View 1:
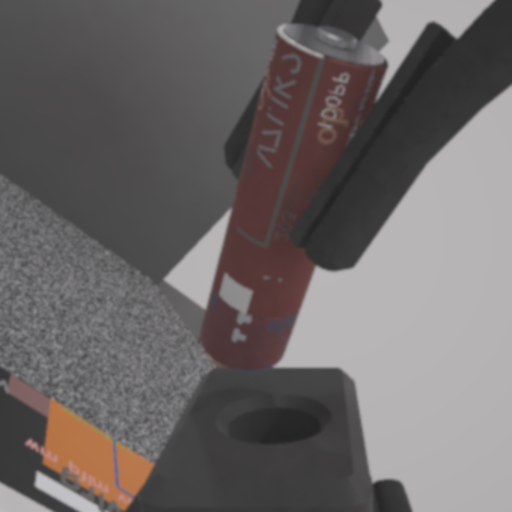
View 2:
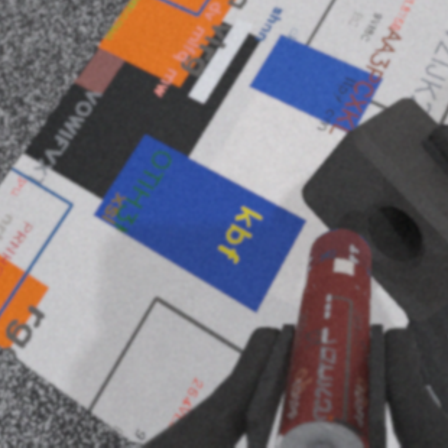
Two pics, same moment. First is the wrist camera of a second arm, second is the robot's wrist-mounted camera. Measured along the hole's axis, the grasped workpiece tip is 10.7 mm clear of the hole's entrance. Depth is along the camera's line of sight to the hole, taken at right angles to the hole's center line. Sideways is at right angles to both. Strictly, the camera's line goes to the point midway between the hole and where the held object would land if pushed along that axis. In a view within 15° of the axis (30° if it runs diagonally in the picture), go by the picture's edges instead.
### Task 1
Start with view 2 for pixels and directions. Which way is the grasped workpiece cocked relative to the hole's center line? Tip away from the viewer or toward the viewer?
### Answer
Away
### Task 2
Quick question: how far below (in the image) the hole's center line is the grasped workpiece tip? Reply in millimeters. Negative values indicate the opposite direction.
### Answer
-5.3
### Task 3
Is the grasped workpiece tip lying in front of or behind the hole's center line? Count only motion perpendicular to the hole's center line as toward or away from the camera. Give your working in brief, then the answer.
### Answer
View 2: tip at (340, 254), hole at (390, 237)
View 1: tip at (243, 341), hole at (274, 416)
Let g be the gap along the axis, d the offset away from view 2's camera, and s the offset downward in view 2
s ≈ -5.3 mm
In view 2 it looks 11.0 mm out along the axis: 0.67 g + 0.75 d + 0.02 s = 11.0
In view 1 it looks -5.0 mm across the axis (right is positive): -1.0 d - 0.07 s = -5.0
Solving: g = 10.6 mm, d = 5.4 mm
Answer: Behind
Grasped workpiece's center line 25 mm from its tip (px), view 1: (282, 214)
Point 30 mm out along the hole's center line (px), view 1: (272, 227)
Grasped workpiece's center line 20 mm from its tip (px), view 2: (334, 314)
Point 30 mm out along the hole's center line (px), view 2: (319, 310)
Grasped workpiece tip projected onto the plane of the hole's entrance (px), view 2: (363, 232)
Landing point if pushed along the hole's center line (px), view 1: (244, 403)
